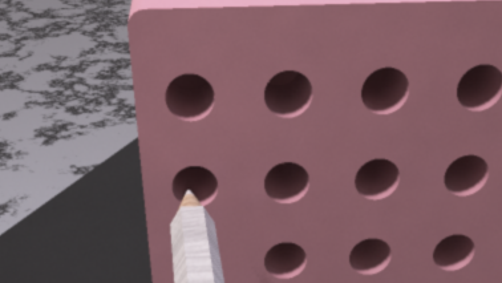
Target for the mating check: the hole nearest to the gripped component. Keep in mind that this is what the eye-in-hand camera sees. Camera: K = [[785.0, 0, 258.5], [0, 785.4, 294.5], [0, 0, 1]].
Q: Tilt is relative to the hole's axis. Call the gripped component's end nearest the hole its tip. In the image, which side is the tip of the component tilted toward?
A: Left
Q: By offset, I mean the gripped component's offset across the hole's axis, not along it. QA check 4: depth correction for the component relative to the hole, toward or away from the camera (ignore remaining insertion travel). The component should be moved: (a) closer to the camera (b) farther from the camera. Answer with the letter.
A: b
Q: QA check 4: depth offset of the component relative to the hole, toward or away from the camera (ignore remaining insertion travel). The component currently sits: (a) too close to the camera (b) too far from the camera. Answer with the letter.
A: a
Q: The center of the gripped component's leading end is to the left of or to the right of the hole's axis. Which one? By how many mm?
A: left, 1.6 mm
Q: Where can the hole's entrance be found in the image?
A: [195, 186]
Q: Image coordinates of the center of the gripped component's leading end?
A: [188, 192]
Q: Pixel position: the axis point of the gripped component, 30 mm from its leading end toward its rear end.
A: [196, 259]
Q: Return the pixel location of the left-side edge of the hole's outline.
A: [171, 187]
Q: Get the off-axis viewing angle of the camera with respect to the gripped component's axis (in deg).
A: 27 deg
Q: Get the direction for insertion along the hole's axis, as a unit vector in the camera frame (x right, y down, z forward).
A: [-0.08, -0.57, 0.82]
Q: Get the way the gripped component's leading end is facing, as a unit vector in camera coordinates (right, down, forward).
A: [-0.13, -0.57, 0.81]
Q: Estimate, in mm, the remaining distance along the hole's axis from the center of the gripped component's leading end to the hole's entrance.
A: 8.2 mm
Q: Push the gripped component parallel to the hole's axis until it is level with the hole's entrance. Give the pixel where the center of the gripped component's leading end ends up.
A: [188, 176]
